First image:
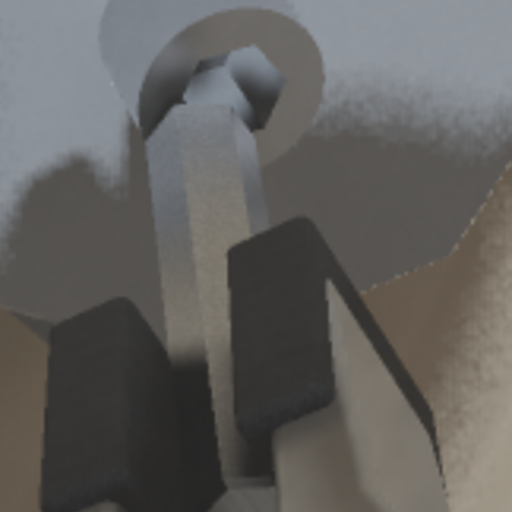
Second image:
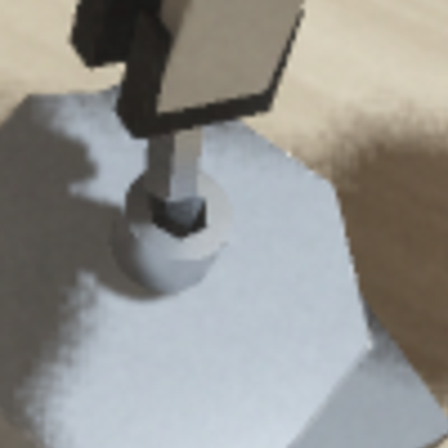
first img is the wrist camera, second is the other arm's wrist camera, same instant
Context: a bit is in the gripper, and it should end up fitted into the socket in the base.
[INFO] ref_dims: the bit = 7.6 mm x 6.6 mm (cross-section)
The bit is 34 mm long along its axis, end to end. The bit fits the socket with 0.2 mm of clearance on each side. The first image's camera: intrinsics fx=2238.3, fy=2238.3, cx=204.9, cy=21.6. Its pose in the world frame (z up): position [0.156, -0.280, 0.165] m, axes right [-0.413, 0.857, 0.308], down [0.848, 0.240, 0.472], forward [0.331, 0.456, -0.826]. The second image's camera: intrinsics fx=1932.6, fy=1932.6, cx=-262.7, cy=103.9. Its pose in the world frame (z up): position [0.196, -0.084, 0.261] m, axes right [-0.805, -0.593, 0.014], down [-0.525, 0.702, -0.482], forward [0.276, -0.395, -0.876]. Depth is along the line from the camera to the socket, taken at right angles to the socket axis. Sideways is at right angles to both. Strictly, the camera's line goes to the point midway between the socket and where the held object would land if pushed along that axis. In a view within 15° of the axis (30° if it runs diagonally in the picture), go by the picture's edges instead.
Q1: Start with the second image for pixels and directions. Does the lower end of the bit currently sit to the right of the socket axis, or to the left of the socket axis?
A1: Left
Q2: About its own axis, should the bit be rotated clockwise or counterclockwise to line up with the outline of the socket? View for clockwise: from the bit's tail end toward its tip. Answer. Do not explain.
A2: Counterclockwise
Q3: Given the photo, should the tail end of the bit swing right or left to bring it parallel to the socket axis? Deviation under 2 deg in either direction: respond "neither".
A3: Right
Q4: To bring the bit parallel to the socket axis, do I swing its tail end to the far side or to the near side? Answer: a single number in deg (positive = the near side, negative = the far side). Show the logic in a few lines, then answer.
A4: Tip at (169, 182)
10 mm back along its center line: (175, 130)
If it were straight, that would be at (186, 146)
The difference has a component of 10.9 px to the far side
At about 6.96 px/mm, that's 10.9 / 6.96 = 1.6 mm
Its tail end leans asin(1.6 / 10) = 9° that way, so its tip points to the near side
Answer: +9
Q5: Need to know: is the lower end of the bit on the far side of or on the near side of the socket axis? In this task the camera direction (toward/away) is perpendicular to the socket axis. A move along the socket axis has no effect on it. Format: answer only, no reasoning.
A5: Far side
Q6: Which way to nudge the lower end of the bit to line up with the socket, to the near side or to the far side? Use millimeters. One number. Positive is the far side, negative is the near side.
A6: -2.3
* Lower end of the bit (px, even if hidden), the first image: (199, 136)
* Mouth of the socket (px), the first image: (232, 94)
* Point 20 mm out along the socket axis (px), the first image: (333, 253)
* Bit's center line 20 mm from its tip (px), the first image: (229, 346)
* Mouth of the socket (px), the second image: (178, 211)
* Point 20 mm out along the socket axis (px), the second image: (214, 138)
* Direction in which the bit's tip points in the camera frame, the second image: [0.10, 0.67, 0.73]
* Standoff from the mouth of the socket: 1.8 mm
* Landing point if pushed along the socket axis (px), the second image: (167, 188)
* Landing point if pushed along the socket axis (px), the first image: (191, 123)
